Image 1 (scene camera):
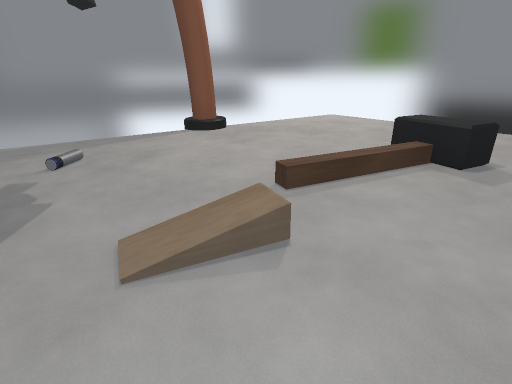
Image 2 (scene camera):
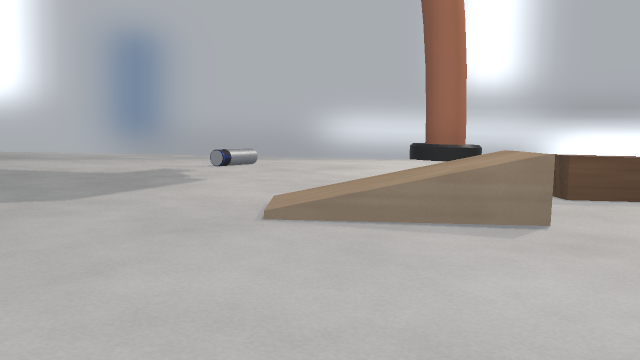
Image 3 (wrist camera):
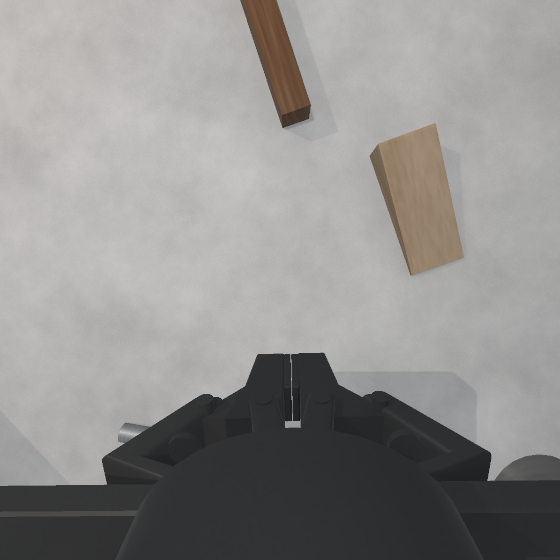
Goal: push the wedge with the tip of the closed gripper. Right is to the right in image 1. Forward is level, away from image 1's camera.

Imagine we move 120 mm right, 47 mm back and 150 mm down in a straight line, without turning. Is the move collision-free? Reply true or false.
false
